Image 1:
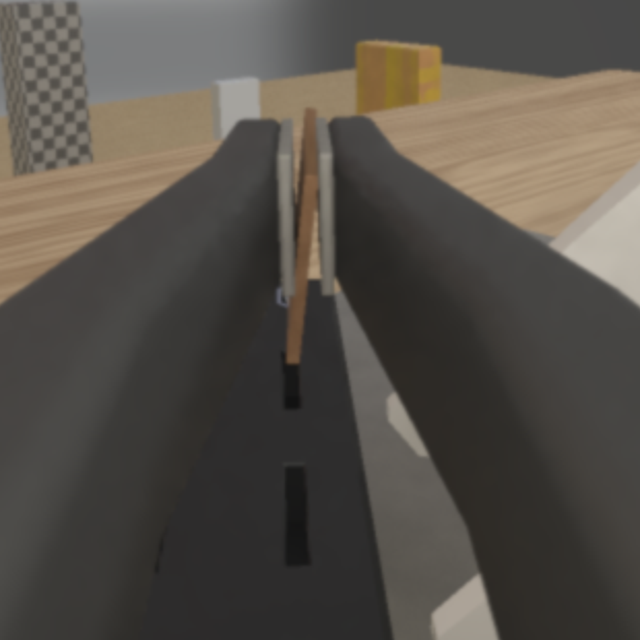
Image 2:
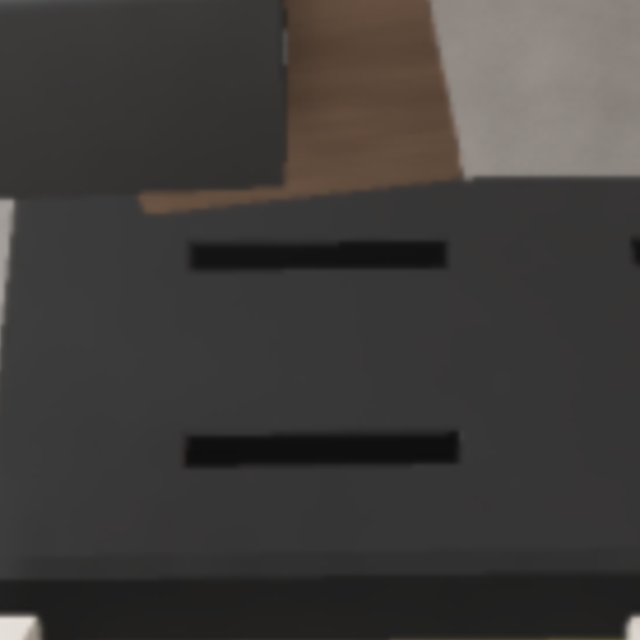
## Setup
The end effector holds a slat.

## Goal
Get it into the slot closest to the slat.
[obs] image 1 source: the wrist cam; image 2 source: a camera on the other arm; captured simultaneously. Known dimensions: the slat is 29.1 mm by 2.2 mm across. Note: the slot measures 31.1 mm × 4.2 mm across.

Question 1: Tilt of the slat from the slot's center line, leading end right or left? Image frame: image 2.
Right

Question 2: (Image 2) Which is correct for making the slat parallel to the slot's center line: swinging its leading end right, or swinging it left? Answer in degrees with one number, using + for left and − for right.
11.3

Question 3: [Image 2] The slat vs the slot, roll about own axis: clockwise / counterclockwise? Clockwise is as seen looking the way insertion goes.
Clockwise

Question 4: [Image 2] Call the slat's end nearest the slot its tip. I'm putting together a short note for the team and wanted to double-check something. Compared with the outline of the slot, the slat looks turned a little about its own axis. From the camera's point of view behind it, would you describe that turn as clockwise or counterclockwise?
Clockwise

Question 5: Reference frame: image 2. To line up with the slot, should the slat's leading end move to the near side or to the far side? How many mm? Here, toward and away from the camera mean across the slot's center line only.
Far side, 0.7 mm

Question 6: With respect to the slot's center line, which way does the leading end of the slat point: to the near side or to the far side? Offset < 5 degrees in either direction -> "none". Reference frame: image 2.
Far side
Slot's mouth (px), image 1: [295, 509]
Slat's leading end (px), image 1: [293, 314]
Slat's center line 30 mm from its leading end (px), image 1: [307, 172]
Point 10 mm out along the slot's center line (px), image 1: [294, 465]
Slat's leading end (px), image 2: [303, 188]
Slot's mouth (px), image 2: [323, 446]
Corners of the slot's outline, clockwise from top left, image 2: [186, 433], [460, 429], [462, 460], [185, 464]
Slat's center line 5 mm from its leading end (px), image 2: [291, 154]
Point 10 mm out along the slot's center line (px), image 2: [323, 395]
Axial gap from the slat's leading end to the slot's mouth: 43.7 mm
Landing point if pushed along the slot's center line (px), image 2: [307, 452]
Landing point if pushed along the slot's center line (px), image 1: [299, 515]

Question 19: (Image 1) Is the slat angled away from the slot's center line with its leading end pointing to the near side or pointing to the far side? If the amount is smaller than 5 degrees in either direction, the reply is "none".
Far side
